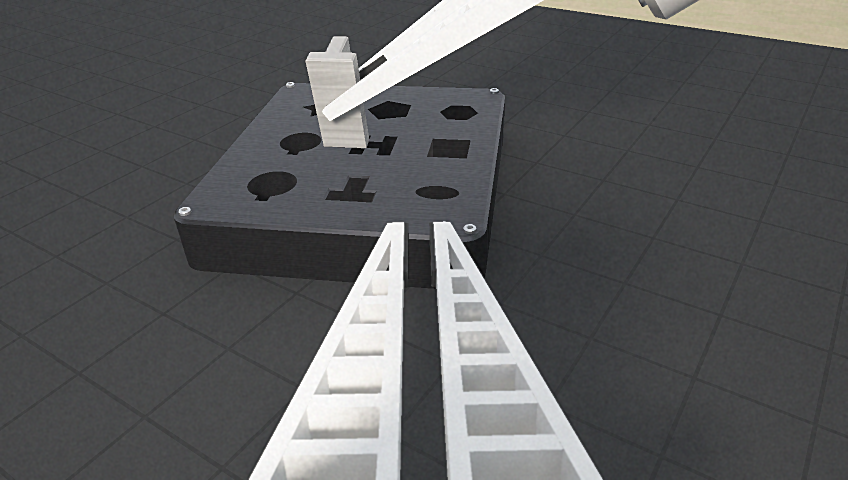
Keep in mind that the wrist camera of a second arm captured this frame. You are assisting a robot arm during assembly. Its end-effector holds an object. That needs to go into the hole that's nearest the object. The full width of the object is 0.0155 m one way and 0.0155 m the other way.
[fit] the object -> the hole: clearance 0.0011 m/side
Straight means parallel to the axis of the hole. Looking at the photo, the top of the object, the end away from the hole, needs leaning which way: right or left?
right
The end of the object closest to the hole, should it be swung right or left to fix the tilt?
It should be swung left.
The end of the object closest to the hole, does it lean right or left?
It leans right.
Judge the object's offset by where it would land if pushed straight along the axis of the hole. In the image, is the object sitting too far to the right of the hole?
Yes
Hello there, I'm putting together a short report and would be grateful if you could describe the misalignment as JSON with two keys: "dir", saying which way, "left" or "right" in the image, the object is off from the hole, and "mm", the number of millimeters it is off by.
{"dir": "right", "mm": 1.0}
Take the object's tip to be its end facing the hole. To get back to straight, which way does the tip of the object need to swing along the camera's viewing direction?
Toward the camera
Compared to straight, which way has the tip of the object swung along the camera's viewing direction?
Away from the camera
